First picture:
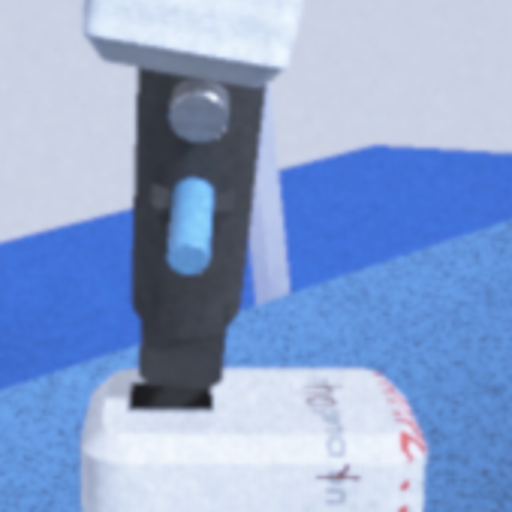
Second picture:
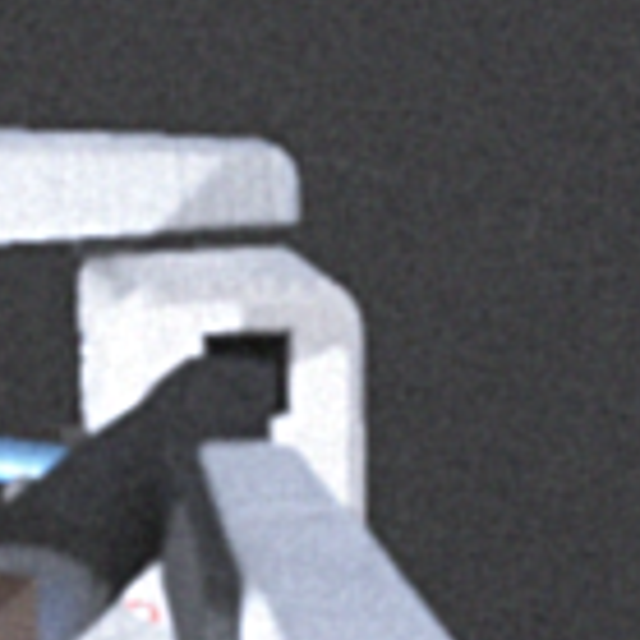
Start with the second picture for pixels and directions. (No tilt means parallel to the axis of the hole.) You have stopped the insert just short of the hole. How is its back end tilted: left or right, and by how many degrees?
Left, 26.6°
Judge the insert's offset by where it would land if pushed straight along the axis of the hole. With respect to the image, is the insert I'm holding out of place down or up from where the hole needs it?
down
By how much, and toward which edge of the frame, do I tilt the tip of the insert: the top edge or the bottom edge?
4.2° toward the bottom edge
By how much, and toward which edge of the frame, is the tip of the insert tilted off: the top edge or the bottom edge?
4.2° toward the top edge
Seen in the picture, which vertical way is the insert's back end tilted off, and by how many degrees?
Down, 4.2°
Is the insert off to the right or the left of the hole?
It's off to the left.
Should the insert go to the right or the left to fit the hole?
It should go to the right.
